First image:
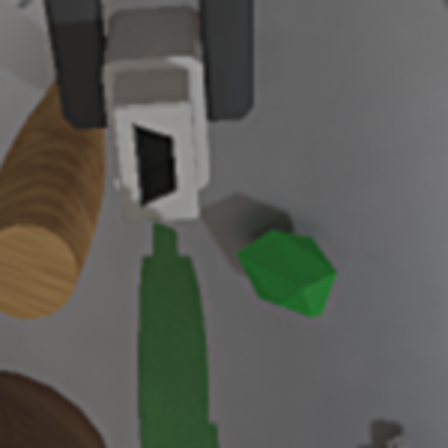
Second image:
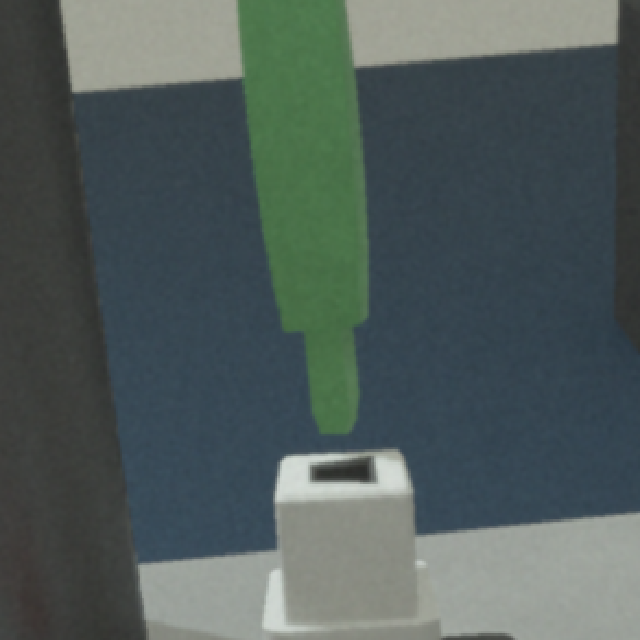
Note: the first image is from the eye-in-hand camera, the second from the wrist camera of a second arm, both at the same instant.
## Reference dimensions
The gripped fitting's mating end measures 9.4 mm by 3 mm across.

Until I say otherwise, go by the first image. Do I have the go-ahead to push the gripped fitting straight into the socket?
No. Swing the gripped fitting's rear end 3° to the left, pivoting on its tip. Twist it 6° anticlockwise, as seen from its rear end. Shift the gripped fitting 1.1 mm to the left and 10.9 mm nearer to the camera. Then slide it straight in.
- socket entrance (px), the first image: (156, 165)
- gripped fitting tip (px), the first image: (163, 245)
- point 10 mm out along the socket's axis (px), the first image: (154, 210)
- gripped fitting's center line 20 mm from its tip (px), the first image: (169, 345)
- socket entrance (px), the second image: (342, 471)
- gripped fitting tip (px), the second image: (338, 428)
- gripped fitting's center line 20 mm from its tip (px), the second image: (310, 167)
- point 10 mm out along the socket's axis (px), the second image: (334, 333)
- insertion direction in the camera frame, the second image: [0.06, 0.96, 0.27]
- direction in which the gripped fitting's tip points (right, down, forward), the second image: [0.10, 0.96, 0.27]
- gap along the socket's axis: 1.6 mm
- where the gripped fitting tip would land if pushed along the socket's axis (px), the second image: (339, 447)
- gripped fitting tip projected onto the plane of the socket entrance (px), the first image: (163, 237)
